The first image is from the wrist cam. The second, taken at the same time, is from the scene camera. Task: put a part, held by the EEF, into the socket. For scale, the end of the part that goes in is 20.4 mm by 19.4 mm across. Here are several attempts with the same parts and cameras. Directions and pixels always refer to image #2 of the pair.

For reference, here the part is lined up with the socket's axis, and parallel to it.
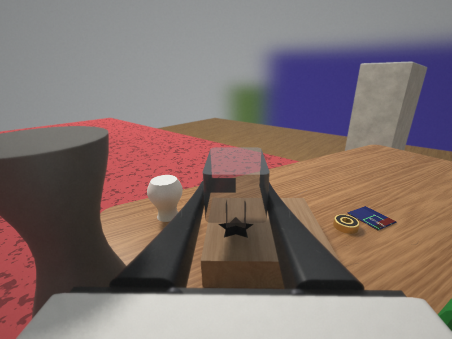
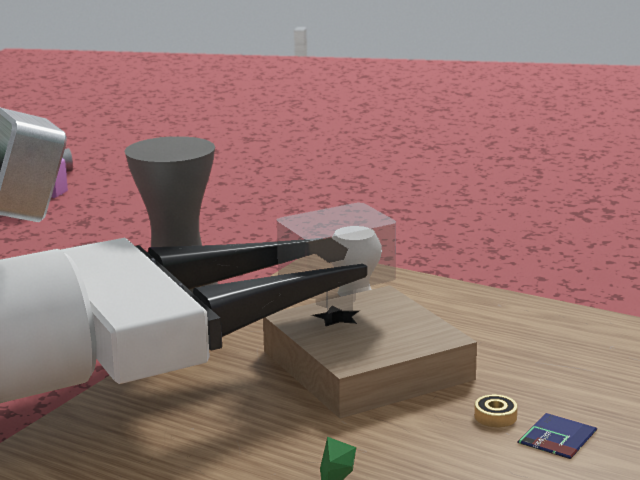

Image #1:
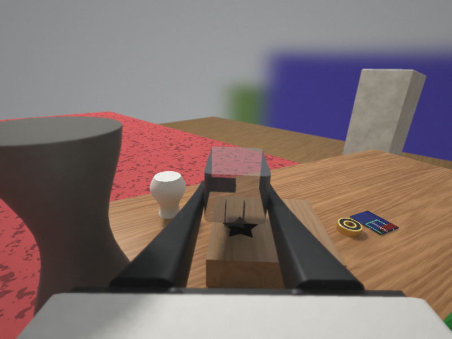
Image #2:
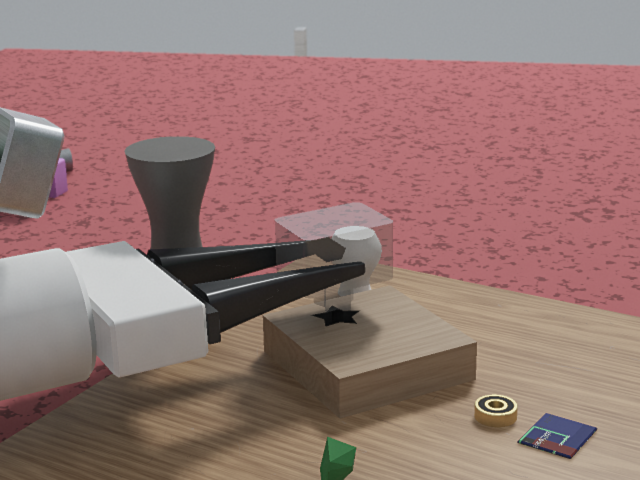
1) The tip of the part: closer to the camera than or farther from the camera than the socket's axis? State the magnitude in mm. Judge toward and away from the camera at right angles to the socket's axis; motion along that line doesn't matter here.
farther, 4.8 mm
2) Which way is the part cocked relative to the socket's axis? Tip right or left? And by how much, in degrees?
0°
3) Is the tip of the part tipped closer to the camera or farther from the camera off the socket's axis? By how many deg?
0°
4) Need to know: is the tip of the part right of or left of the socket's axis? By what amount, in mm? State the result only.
left, 1.0 mm

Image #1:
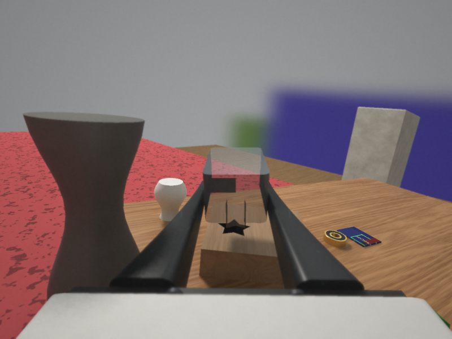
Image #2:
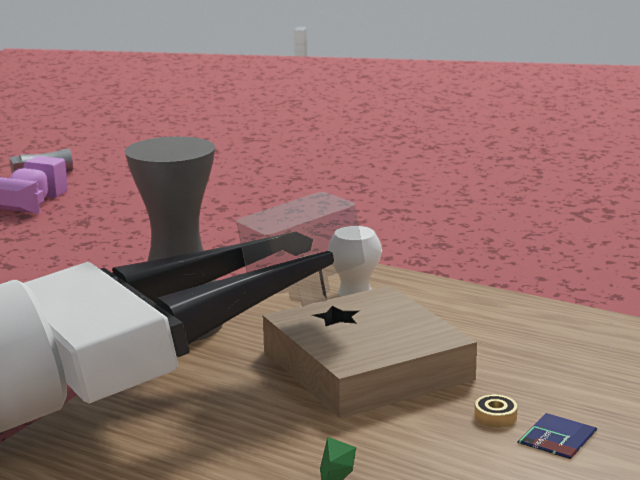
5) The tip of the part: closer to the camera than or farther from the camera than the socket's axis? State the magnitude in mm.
closer, 7.1 mm
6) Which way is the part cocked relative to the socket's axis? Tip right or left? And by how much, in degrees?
right, 9°
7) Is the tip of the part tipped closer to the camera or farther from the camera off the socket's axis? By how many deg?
closer, 1°
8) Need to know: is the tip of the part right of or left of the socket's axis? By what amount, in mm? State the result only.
left, 12.4 mm

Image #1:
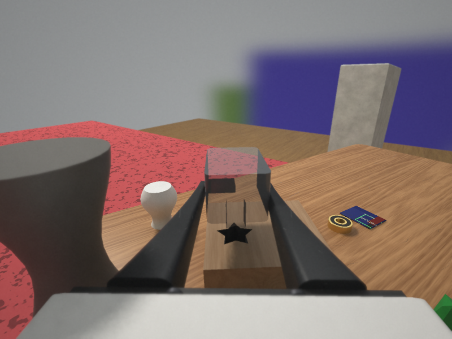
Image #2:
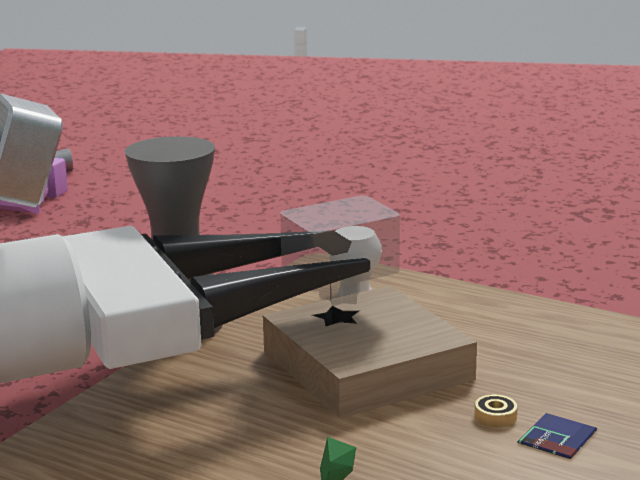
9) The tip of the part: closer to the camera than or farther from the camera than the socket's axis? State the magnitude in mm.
farther, 0.9 mm
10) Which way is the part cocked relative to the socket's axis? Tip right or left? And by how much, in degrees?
0°
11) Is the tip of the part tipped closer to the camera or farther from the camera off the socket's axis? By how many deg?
0°
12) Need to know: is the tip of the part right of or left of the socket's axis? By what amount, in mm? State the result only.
right, 1.8 mm

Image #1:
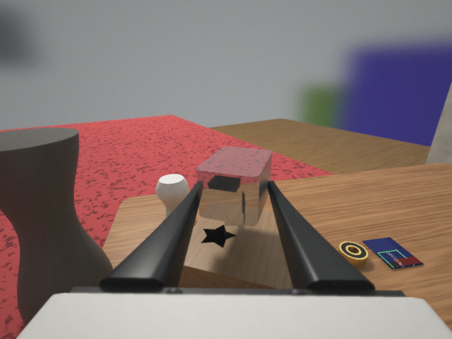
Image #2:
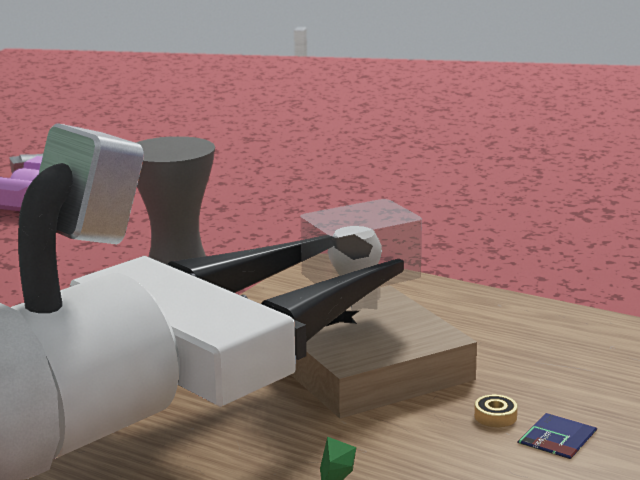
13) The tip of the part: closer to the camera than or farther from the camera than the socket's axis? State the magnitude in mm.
closer, 7.7 mm
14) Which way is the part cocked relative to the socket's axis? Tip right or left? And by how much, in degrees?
0°
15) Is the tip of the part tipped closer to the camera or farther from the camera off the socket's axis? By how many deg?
0°
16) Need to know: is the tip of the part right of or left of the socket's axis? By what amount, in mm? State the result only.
right, 11.8 mm
